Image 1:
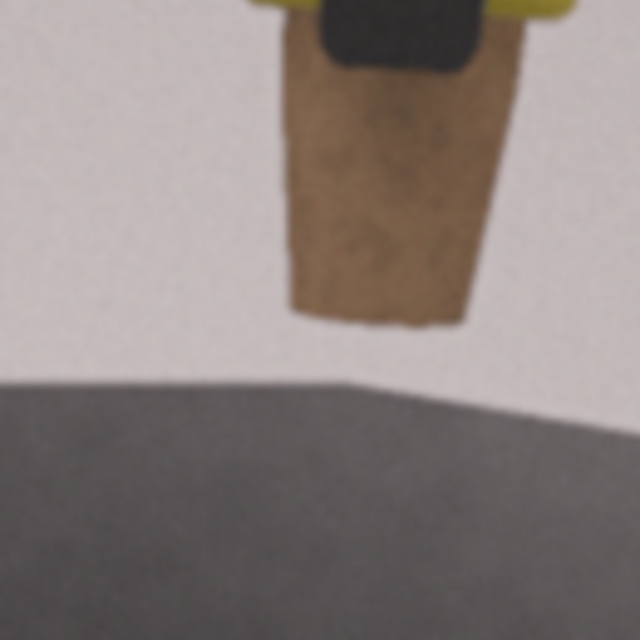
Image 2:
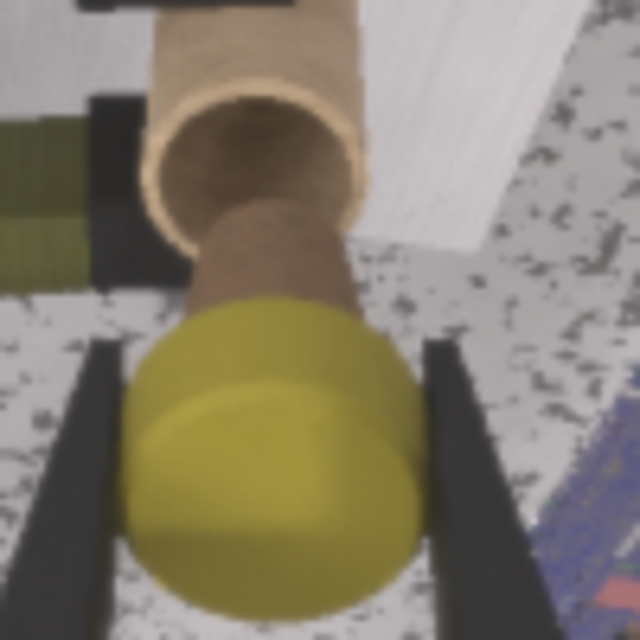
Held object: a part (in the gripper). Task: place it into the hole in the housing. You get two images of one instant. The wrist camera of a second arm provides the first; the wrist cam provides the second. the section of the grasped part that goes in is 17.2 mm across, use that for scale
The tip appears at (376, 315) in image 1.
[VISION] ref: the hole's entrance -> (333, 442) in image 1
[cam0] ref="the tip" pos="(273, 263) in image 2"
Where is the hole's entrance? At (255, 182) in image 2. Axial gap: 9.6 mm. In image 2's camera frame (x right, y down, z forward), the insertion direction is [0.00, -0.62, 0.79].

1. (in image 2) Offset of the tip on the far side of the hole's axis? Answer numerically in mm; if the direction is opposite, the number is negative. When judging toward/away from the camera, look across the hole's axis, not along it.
2

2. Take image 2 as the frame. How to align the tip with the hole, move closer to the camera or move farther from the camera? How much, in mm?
closer, 2 mm

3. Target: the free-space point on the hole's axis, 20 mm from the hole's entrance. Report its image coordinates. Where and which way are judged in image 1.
(356, 172)

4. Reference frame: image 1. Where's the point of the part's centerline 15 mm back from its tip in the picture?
(396, 108)

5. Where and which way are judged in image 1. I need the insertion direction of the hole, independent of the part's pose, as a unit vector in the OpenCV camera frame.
[-0.05, 0.96, 0.29]

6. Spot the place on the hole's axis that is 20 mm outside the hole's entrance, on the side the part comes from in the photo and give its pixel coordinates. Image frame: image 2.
(254, 309)

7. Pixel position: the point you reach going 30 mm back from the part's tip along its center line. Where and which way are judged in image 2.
(273, 482)

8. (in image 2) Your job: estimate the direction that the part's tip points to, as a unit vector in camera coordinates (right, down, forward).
[0.00, -0.62, 0.79]

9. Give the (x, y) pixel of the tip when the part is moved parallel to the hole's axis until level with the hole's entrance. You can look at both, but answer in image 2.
(273, 204)

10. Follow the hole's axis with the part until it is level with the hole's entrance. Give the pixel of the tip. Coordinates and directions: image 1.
(365, 440)
